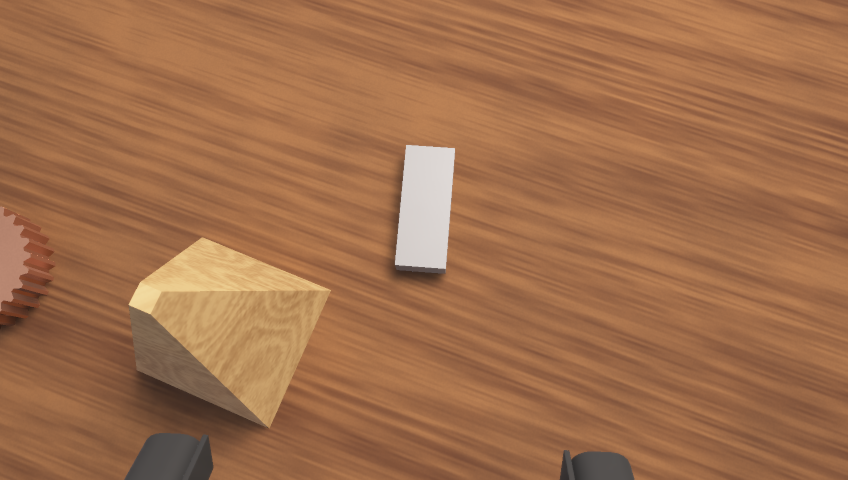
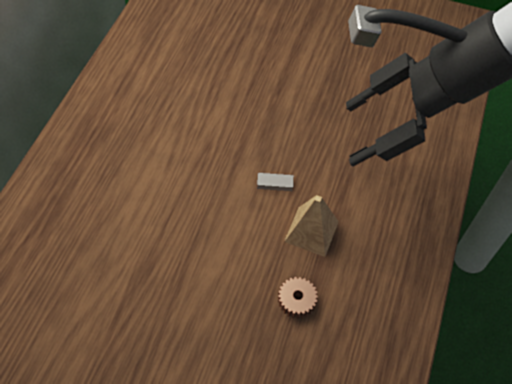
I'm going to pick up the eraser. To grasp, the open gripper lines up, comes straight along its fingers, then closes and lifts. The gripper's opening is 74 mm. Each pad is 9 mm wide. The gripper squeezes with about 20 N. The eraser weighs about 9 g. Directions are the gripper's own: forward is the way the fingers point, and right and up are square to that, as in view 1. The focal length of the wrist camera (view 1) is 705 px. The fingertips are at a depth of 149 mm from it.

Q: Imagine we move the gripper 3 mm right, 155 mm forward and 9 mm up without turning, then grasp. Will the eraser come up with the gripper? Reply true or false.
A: false

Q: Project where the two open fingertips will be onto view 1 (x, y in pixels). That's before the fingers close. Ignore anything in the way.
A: [337, 157] and [522, 162]

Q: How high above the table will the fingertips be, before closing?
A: 17 mm

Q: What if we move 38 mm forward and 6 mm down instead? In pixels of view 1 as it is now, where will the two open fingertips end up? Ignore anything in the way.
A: [259, 362] and [540, 373]

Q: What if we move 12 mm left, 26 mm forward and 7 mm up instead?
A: [193, 350] and [499, 361]

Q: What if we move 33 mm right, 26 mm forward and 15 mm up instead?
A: [378, 330] and [698, 342]

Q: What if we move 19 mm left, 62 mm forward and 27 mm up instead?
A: [202, 212] and [472, 221]

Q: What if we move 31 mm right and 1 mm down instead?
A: [355, 460] and [709, 476]

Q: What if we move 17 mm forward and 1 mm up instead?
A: [233, 396] and [552, 409]
